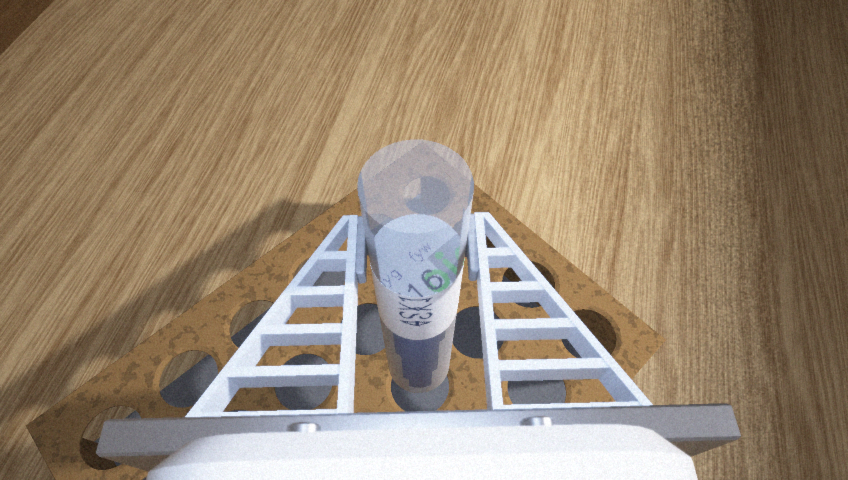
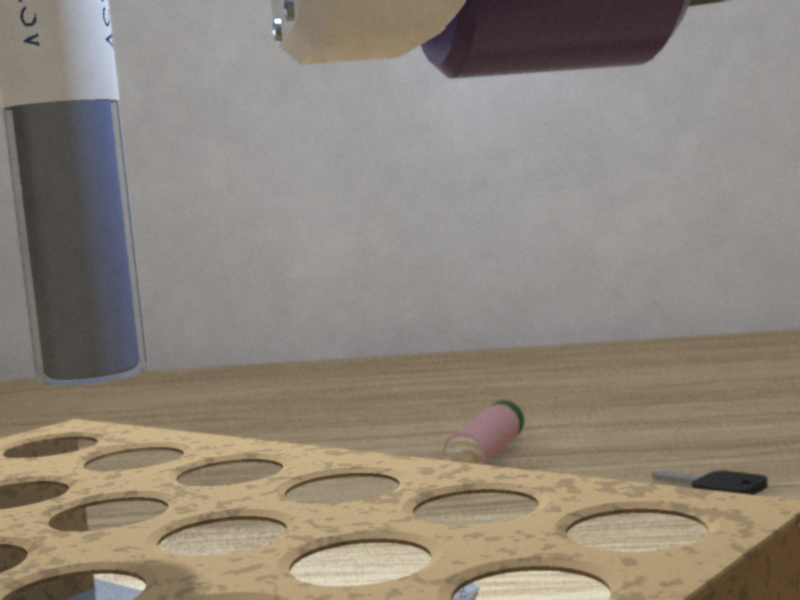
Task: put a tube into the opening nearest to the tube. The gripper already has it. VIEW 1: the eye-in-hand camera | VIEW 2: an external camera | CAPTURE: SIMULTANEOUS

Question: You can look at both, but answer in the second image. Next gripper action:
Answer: It's lined up and straight, so push it straight in.
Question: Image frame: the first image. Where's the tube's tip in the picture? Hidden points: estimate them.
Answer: (418, 363)
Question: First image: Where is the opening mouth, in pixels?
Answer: (419, 384)
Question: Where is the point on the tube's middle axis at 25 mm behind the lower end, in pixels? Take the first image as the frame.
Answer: (418, 339)
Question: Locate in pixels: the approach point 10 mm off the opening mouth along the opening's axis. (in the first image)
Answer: (419, 377)
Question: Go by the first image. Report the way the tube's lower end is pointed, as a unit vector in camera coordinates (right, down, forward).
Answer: [0.00, 0.51, 0.86]
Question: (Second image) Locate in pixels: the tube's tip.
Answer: (93, 375)
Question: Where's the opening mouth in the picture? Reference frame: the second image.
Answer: (108, 510)
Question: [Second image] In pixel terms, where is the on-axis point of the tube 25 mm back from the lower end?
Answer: (78, 254)
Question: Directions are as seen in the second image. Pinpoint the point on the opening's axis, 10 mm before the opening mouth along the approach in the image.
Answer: (103, 463)
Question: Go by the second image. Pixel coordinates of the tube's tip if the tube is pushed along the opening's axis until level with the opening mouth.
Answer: (108, 510)
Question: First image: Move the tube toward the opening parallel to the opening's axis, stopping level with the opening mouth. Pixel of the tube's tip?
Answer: (419, 384)
